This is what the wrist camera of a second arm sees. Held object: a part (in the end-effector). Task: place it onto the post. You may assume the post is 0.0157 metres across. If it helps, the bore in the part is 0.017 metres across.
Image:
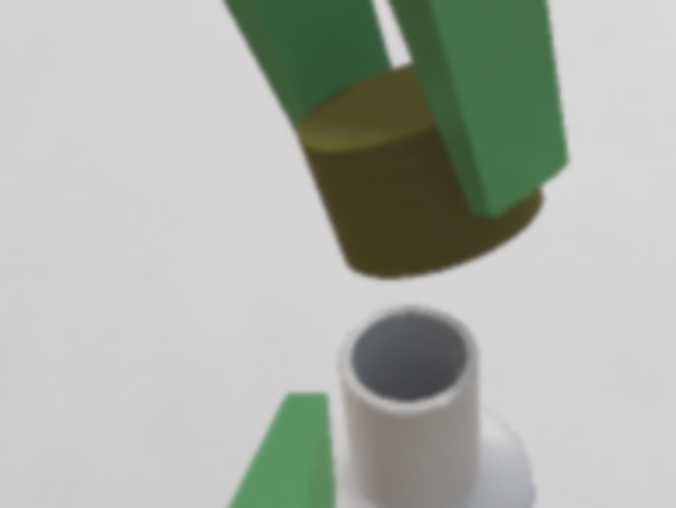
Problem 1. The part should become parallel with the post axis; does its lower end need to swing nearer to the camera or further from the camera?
further
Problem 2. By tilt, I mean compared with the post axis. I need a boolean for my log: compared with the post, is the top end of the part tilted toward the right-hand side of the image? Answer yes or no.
no
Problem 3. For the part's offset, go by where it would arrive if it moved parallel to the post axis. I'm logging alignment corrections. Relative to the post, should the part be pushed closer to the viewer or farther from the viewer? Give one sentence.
It should be pushed closer to the viewer.
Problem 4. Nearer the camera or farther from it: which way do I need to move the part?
Nearer the camera.
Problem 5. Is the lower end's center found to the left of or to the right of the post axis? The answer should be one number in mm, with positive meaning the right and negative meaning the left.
4.4
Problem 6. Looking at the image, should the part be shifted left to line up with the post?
Yes
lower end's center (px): [444, 227]
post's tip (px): [408, 356]
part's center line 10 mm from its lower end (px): [413, 140]
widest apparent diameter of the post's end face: 142 px
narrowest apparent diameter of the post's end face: 109 px
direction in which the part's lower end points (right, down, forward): [0.28, 0.83, 0.49]
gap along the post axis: 16.2 mm
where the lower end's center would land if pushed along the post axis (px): [447, 328]
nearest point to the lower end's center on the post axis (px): [402, 255]
